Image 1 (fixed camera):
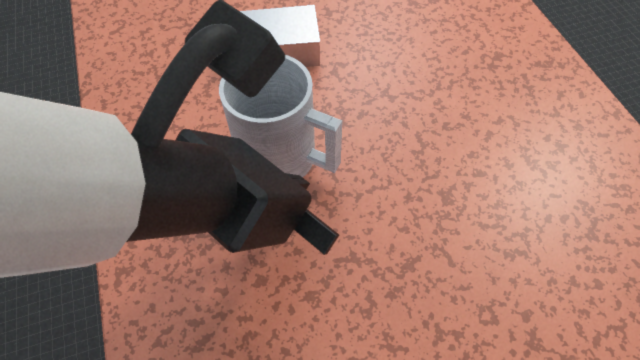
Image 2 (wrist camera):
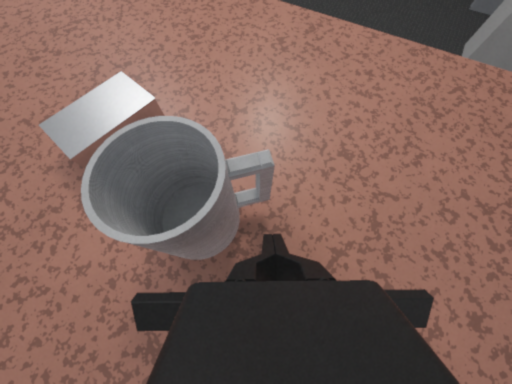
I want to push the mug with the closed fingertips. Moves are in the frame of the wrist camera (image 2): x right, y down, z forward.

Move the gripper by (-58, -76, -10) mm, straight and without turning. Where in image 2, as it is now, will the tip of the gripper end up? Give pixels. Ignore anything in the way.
(179, 130)

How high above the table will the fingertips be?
83 mm

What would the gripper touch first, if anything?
The mug

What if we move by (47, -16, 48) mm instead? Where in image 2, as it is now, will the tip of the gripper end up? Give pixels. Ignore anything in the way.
(320, 216)

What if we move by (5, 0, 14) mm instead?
(278, 243)

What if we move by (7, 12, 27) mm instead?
(277, 255)

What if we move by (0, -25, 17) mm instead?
(270, 209)

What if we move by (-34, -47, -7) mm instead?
(219, 177)

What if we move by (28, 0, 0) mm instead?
(313, 248)

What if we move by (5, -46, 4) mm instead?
(278, 180)
